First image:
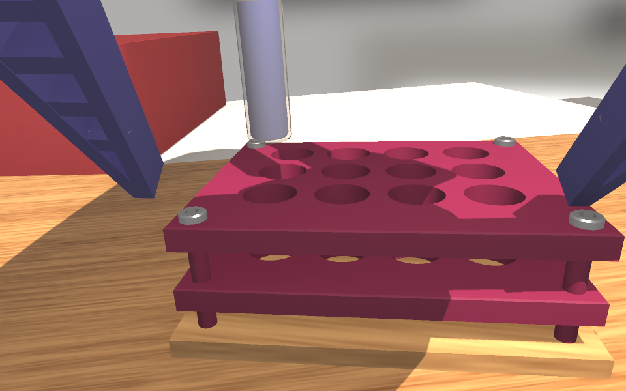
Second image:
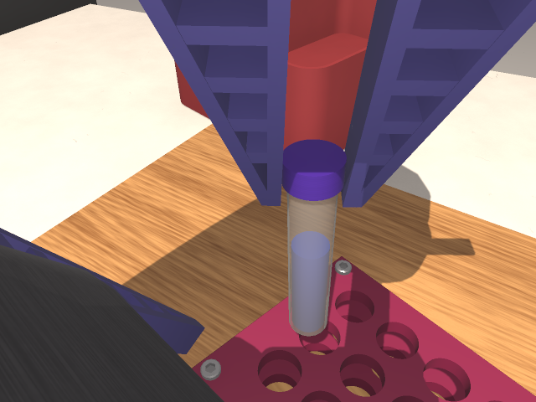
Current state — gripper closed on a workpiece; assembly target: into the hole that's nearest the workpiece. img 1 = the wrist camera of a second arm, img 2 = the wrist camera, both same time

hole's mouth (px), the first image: (282, 171)
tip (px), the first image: (270, 138)
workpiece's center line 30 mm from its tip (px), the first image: (260, 32)
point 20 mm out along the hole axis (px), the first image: (278, 107)
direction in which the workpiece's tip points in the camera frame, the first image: [0.05, 0.92, 0.38]
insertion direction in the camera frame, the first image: [0.04, 0.93, 0.36]
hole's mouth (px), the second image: (319, 336)
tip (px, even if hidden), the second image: (307, 320)
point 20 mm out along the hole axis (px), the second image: (323, 302)
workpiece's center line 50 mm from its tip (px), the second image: (311, 214)
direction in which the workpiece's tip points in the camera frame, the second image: [0.04, 0.76, 0.65]
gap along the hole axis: 11.7 mm
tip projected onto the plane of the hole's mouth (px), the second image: (306, 339)
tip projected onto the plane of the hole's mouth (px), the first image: (272, 175)
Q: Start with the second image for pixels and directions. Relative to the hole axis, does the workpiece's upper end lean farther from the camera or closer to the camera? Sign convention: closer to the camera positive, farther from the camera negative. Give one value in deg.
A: 1
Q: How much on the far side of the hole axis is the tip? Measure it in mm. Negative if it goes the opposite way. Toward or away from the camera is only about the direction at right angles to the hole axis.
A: -2.2
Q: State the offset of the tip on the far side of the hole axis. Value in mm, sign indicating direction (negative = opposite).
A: -2.2
